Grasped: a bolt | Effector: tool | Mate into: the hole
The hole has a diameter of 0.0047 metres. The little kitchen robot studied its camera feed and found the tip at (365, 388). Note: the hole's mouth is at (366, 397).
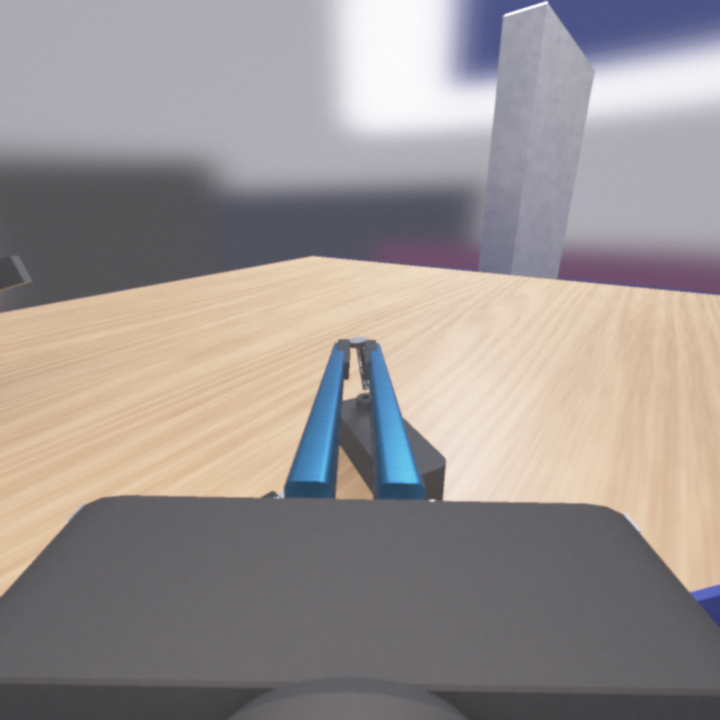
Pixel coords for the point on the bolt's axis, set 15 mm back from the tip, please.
(361, 364)
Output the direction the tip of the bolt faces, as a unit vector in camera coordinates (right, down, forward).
[0.14, 0.91, 0.38]
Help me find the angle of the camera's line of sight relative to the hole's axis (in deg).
60
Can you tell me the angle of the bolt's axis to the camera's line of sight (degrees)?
62
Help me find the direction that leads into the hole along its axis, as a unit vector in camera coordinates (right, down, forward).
[0.03, 0.92, 0.39]
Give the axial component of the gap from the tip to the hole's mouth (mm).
4
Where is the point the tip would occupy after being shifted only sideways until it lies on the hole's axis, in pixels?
(366, 391)
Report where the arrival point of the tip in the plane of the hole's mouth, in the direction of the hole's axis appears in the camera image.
(365, 394)
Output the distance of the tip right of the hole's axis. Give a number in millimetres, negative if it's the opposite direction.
0
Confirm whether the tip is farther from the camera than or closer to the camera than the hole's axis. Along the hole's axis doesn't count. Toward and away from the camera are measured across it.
Farther
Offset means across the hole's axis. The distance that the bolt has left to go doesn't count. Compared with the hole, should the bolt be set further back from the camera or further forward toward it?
Further forward
